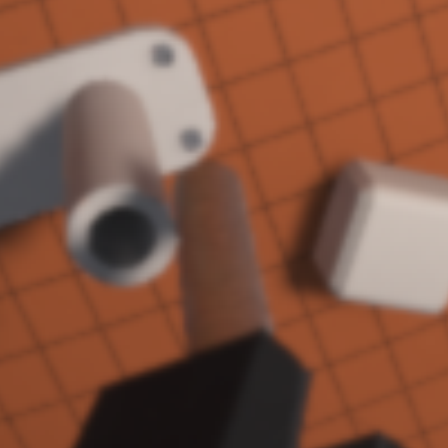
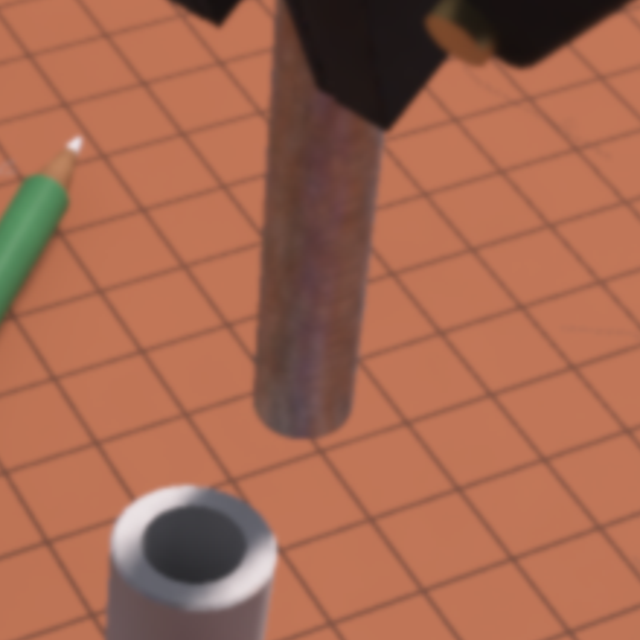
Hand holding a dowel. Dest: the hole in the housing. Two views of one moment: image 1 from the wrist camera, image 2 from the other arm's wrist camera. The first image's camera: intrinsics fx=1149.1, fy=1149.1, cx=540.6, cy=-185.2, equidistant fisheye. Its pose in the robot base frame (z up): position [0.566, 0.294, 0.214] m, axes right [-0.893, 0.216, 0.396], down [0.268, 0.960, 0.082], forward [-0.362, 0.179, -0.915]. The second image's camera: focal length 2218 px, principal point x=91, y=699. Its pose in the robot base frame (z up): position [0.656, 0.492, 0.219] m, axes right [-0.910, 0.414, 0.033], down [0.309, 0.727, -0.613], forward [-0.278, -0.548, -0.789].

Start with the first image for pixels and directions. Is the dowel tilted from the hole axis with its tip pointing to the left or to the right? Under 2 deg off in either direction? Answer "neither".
Right

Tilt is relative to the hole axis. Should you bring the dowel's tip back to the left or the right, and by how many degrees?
The left, 5°

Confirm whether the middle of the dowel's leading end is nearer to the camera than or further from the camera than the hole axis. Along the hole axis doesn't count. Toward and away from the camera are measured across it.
Nearer

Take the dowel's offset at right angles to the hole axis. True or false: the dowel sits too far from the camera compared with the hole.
False

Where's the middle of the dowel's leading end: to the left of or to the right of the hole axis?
Right

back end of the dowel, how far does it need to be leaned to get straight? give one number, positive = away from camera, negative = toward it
-4°

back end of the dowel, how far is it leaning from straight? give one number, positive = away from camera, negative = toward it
+4°
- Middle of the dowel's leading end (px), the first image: x=207, y=191
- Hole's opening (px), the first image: x=121, y=238
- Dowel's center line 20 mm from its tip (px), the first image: x=218, y=268
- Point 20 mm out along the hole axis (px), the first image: x=132, y=302
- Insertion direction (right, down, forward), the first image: [-0.40, -0.08, 0.91]
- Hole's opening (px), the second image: x=193, y=544
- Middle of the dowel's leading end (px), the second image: x=303, y=400
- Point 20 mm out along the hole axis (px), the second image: x=209, y=397
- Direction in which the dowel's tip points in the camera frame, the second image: [0.03, 0.53, 0.85]
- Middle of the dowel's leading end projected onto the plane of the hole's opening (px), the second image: x=294, y=459
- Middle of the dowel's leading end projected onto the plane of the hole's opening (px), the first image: x=200, y=169

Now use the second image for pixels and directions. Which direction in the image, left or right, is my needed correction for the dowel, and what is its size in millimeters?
Left, 9 mm

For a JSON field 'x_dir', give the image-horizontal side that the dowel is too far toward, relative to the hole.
right

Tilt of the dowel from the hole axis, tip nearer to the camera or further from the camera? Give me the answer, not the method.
Further

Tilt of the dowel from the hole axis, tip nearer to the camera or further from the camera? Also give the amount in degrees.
Further, 6 deg
